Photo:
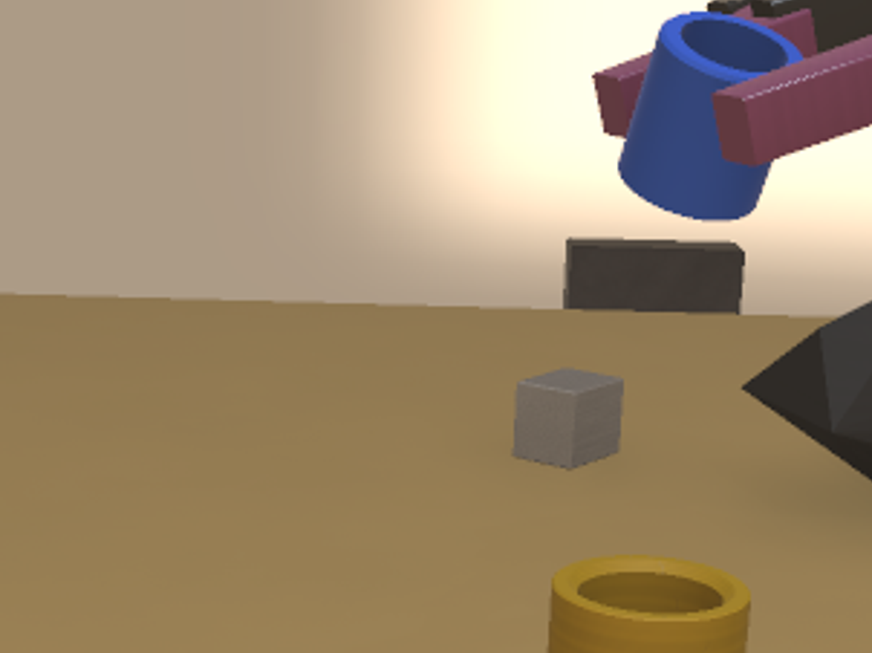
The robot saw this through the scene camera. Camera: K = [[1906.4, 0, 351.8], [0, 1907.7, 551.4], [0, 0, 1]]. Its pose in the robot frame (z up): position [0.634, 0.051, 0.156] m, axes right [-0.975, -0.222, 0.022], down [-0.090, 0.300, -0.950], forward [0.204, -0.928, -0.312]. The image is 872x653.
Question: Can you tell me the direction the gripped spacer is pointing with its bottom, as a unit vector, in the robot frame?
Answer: [0.24, -0.33, -0.91]
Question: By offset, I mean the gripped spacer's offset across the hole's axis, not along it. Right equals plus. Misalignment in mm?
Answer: 1 mm
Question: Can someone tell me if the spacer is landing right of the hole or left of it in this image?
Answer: It's landing right of it.
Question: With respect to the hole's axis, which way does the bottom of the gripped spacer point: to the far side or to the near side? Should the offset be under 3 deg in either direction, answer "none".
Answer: far side
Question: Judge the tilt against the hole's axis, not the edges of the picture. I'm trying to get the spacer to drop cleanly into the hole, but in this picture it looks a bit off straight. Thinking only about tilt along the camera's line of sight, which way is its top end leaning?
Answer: Toward the camera
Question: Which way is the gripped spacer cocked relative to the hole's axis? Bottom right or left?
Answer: left
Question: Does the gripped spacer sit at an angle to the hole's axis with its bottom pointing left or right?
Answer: left
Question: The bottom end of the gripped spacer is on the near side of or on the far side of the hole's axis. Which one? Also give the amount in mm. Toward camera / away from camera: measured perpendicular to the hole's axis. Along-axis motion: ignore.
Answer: 0 mm
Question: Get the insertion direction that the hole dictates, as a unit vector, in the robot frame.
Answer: [0.00, 0.00, -1.00]
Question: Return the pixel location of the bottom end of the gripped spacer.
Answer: (687, 182)
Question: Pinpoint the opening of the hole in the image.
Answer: (650, 585)
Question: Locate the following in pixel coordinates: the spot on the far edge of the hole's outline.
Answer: (652, 562)
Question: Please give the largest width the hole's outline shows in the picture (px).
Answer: 146 px
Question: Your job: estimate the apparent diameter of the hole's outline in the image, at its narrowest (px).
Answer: 46 px
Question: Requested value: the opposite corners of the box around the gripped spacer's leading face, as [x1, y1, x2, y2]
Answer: [617, 144, 757, 221]
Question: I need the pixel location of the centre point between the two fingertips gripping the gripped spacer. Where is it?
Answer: (669, 117)
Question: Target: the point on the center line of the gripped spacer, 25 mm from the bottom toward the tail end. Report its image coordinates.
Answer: (734, 45)
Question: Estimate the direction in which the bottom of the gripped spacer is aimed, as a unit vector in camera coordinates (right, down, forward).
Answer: [-0.18, 0.75, 0.64]
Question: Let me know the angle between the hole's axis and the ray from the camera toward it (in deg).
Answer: 71 deg
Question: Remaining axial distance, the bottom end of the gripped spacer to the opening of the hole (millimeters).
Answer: 72 mm
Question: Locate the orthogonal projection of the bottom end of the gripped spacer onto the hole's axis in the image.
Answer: (681, 181)
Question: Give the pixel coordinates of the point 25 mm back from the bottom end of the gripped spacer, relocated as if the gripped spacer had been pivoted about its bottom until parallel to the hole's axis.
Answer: (699, 27)
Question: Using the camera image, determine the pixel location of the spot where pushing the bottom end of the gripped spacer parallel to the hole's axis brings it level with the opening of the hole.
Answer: (656, 586)
